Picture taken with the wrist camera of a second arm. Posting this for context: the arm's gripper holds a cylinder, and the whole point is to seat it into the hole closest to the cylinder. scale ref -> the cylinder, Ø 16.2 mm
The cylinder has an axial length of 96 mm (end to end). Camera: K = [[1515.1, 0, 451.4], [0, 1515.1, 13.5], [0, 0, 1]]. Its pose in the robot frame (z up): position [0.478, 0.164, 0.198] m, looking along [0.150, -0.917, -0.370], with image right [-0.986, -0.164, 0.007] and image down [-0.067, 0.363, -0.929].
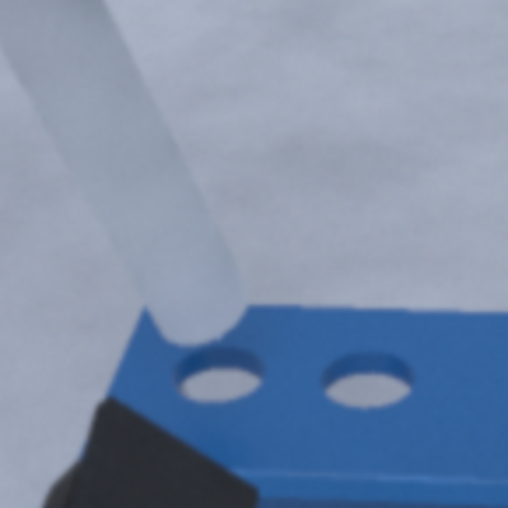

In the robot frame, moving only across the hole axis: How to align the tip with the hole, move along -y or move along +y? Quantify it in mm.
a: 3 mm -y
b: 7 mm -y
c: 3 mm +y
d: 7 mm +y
a

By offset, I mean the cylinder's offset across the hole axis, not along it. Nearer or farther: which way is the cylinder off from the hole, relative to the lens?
Nearer

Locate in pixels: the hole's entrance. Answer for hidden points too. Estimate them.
(218, 373)

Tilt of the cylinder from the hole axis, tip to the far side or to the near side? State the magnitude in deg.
13° to the far side

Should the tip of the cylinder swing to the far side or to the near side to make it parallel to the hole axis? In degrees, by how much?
13° to the near side

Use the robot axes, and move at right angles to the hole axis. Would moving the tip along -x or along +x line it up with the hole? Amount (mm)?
0 mm

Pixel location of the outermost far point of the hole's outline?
(216, 347)

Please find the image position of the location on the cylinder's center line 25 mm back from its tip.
(153, 214)

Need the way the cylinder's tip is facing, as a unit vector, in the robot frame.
[-0.21, -0.30, -0.93]

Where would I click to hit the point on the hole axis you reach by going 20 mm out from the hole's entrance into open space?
(212, 275)

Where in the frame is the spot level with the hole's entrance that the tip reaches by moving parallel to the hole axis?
(211, 382)

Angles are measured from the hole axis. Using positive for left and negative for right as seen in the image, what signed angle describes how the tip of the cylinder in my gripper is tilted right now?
-17°

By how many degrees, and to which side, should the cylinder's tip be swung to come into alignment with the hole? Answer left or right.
17 degrees, left

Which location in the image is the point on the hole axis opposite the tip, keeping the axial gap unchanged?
(214, 306)

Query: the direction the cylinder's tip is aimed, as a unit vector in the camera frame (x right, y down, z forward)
[0.25, 0.77, 0.59]
